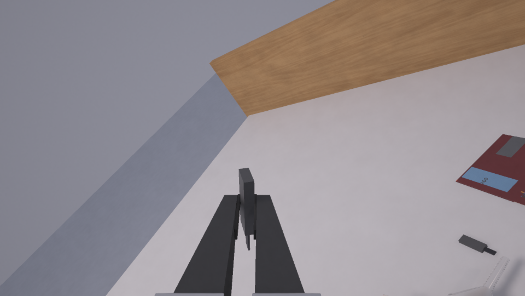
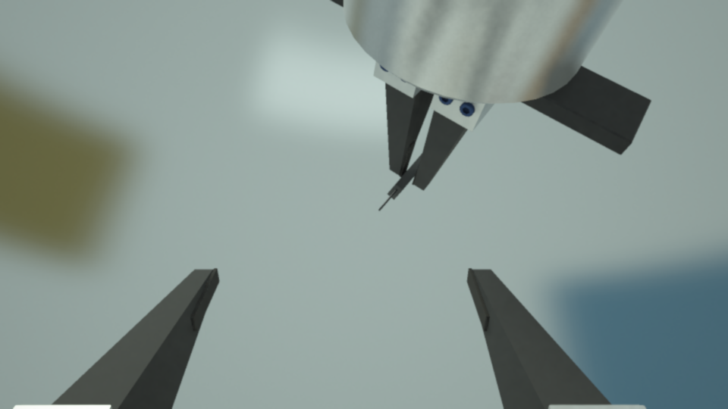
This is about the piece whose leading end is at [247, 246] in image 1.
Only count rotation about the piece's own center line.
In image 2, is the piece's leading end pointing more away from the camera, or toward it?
Toward
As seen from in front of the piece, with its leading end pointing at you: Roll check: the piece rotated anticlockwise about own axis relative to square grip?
No
